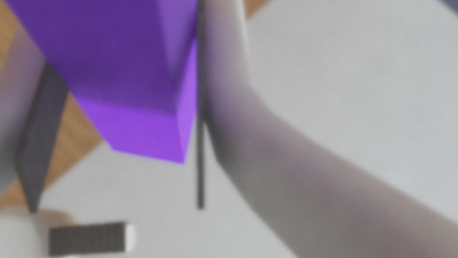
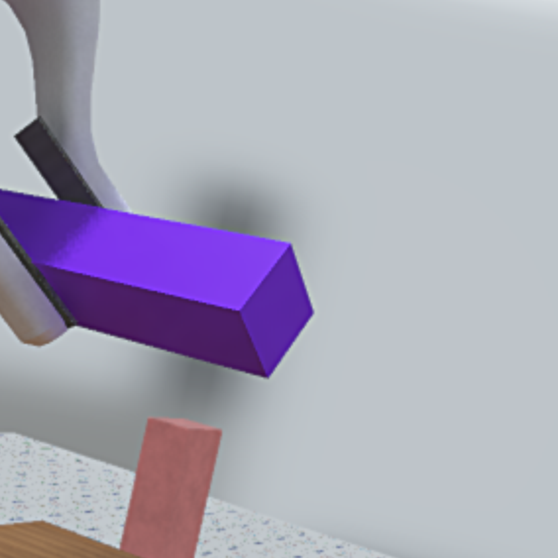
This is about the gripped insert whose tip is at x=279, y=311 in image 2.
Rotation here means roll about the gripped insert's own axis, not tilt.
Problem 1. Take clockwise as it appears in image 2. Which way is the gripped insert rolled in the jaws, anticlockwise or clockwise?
Anticlockwise

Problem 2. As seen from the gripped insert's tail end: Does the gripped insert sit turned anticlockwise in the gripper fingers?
No

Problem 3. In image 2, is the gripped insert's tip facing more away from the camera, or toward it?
Toward

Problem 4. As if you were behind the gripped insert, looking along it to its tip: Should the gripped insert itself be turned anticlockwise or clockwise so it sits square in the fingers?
Anticlockwise
